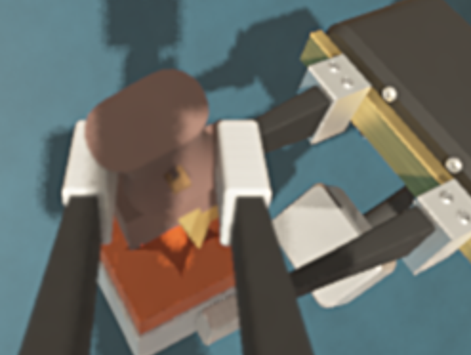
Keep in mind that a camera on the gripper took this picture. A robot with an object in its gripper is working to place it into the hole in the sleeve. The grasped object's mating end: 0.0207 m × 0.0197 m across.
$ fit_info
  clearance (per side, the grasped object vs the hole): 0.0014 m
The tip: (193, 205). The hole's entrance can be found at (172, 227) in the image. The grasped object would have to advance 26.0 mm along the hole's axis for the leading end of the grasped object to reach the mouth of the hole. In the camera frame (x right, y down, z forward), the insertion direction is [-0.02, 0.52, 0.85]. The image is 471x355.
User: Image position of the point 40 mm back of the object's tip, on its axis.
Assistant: (156, 139)

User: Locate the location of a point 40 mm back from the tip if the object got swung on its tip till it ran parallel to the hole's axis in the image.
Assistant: (209, 108)

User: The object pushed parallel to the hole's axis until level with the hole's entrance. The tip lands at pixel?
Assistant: (186, 247)

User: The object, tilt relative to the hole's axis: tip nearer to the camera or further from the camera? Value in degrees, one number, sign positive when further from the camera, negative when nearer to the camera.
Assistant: 10.7

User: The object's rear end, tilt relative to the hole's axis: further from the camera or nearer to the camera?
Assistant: Nearer

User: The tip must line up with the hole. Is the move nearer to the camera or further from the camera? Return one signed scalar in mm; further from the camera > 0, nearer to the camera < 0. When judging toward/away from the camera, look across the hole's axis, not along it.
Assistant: 5

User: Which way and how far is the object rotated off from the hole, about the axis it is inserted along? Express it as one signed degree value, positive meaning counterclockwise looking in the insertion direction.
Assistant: -3.5°

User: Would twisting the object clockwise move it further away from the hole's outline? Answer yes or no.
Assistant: Yes

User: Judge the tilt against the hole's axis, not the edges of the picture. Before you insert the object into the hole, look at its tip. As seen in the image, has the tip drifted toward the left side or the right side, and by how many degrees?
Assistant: The right side, 12.8 degrees

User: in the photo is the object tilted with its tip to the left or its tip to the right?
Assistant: right

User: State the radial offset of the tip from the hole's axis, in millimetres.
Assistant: 7 mm
